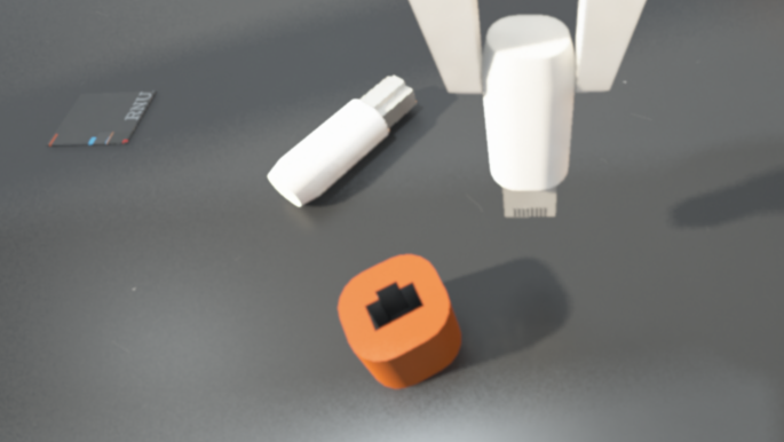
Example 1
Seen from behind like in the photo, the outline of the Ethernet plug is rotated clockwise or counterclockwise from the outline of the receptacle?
clockwise
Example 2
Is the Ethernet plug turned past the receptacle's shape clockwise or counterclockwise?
clockwise
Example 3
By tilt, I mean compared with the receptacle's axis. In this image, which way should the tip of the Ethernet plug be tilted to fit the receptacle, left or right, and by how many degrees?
Right, 2 degrees
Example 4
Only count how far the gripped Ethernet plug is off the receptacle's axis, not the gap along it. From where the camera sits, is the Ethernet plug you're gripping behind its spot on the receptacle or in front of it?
Behind
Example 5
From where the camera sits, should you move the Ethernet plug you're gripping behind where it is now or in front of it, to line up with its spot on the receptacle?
In front
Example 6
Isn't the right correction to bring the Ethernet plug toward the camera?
Yes
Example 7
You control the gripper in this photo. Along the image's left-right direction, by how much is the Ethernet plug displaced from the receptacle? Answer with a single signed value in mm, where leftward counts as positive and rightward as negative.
-36.5 mm
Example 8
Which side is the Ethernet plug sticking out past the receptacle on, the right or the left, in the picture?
right
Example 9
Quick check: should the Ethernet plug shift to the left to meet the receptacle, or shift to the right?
It should shift to the left.
